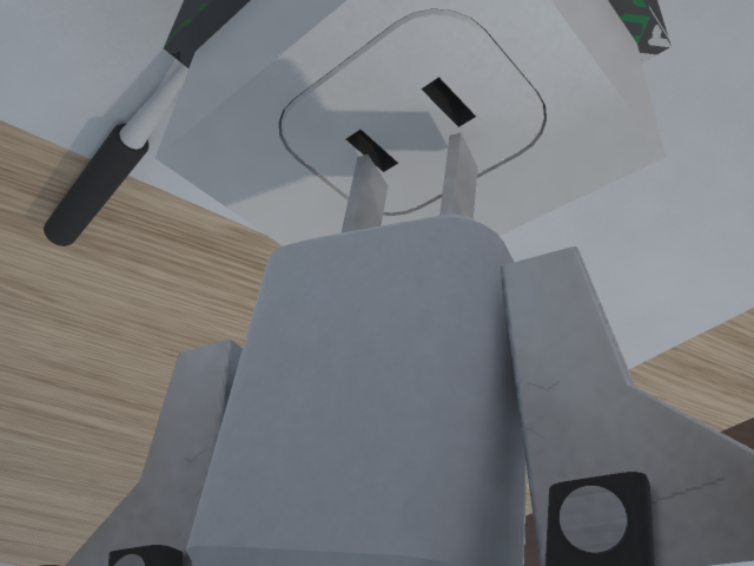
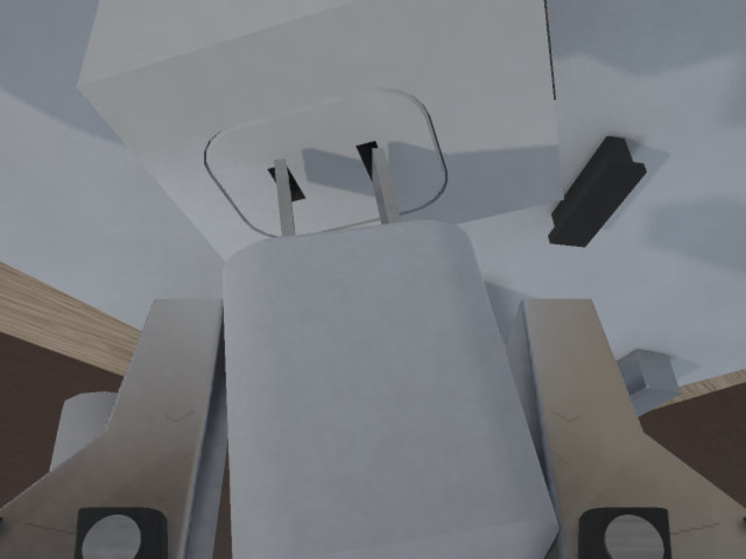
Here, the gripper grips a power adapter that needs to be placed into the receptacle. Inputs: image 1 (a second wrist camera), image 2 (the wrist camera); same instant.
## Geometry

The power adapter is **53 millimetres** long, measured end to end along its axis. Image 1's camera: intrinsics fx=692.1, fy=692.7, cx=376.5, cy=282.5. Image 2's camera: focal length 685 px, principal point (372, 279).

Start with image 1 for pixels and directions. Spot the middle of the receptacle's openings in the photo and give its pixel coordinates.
(409, 128)

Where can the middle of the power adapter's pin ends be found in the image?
(417, 159)

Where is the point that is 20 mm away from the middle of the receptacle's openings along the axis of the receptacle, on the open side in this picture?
(401, 249)

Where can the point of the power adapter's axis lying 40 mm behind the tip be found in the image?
(371, 460)

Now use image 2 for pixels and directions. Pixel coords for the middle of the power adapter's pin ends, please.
(330, 168)

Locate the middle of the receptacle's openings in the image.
(329, 173)

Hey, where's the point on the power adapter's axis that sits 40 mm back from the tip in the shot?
(378, 456)

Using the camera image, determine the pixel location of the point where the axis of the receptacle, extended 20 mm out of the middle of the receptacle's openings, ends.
(334, 294)

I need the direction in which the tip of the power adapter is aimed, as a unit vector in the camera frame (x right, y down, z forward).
[-0.15, -0.80, 0.57]

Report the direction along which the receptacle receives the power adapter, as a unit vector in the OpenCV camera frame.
[-0.06, -0.83, 0.56]

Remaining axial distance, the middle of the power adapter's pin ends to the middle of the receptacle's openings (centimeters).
0.24 cm

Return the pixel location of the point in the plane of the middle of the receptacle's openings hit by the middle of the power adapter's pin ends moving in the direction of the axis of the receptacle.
(329, 155)

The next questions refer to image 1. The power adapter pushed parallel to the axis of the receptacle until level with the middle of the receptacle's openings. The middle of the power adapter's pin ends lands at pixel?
(418, 147)

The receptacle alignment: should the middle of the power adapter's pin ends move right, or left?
Left

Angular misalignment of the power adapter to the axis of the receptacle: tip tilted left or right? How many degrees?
Right, 4.2 deg

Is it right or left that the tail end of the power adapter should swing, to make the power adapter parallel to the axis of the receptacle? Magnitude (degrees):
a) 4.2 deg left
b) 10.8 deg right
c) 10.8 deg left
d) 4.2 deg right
d

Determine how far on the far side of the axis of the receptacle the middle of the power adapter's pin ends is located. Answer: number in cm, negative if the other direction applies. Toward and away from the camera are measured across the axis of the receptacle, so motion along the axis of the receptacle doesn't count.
0.31

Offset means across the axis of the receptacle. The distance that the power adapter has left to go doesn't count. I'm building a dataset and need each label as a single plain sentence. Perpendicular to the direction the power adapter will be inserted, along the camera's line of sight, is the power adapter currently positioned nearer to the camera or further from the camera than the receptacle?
It is positioned further from the camera.

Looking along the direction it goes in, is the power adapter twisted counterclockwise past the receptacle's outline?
No.

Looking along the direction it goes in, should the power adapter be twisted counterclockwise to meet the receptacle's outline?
Yes.

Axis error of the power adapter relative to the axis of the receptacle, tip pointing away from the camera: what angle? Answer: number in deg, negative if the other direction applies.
-3.7
